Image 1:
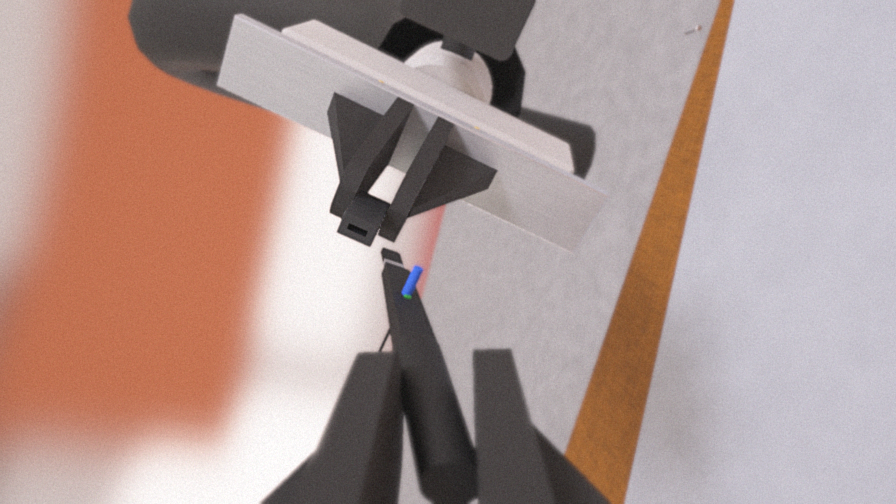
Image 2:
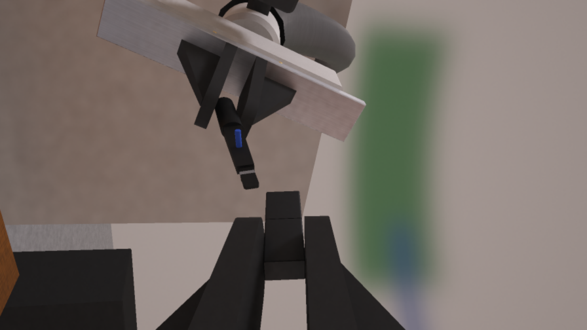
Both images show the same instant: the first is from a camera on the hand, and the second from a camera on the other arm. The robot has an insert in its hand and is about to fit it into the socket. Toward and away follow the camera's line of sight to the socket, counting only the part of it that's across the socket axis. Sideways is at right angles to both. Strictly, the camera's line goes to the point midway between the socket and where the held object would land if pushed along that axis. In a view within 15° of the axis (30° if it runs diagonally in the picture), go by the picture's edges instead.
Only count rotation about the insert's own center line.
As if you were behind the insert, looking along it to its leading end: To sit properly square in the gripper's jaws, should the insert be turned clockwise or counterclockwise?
counterclockwise
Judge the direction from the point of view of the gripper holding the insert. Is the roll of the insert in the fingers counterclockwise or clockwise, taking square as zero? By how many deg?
clockwise, 27°
